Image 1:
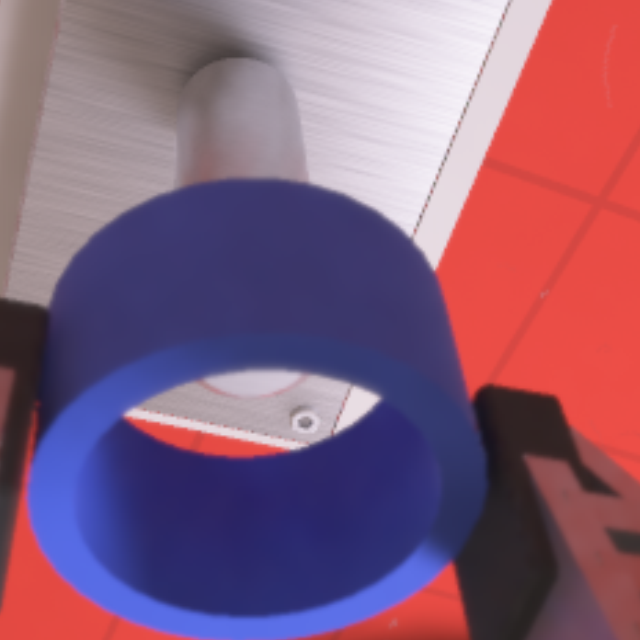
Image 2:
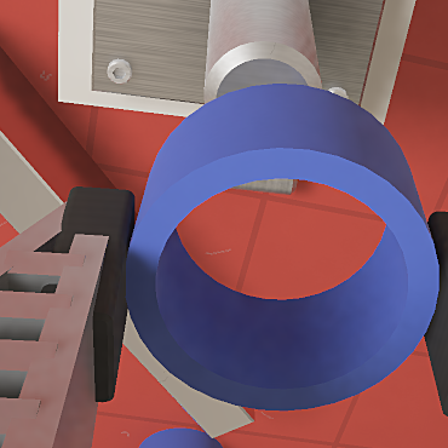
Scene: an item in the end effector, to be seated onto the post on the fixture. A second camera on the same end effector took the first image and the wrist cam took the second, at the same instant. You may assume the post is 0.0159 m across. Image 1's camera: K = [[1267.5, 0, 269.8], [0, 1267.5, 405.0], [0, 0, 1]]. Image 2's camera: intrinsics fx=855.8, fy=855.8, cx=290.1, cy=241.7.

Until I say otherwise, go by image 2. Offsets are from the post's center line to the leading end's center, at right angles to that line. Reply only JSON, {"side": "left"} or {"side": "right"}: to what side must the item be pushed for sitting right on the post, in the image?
{"side": "left"}

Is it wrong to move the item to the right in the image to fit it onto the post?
Yes

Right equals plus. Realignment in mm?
-1 mm

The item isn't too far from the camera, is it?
Yes, it is.

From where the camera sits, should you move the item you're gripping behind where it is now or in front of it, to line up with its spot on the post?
In front

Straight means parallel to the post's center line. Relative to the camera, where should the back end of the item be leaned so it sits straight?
Away from the camera

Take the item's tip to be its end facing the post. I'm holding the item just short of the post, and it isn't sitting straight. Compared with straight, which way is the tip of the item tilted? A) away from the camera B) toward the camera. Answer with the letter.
A
